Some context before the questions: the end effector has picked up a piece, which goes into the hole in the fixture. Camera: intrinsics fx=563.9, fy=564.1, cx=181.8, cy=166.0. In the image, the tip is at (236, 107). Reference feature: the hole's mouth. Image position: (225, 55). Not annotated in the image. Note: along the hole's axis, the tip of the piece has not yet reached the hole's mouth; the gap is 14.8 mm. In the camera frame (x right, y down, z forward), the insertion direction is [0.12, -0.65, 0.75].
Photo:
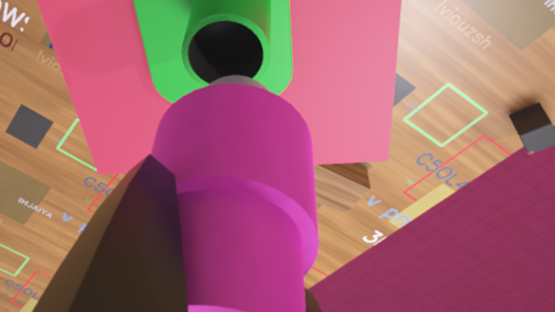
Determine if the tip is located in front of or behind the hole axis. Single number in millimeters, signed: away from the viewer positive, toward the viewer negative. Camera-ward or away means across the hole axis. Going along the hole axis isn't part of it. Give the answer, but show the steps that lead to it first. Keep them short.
Tip at (236, 107), hole at (225, 55)
Gap along the axis ≈ 14.8 mm
Pushed straight in, it lands at (239, 76)
Its miss has a component of 19.4 px away from the viewer
Scale that way ≈ 3.17 px/mm
Offset = 19.4 / 3.17 = 6.1 mm
Final answer: +6.1
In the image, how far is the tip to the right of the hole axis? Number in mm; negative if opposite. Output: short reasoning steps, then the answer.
Tip at (236, 107), hole at (225, 55)
Gap along the axis ≈ 14.8 mm
Pushed straight in, it lands at (239, 76)
Its miss has a component of 15.9 px to the right
Scale that way ≈ 3.64 px/mm
Offset = 15.9 / 3.64 = 4.4 mm
Final answer: +4.4
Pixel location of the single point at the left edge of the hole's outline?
(187, 51)
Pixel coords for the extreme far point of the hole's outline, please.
(222, 87)
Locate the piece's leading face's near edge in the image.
(240, 75)
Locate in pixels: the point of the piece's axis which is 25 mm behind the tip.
(230, 170)
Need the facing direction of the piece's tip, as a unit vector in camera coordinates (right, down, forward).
[0.12, -0.65, 0.75]
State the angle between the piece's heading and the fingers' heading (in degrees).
11
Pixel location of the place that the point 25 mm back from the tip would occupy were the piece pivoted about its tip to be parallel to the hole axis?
(230, 170)
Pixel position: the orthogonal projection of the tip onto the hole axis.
(221, 85)
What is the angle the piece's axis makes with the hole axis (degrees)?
0
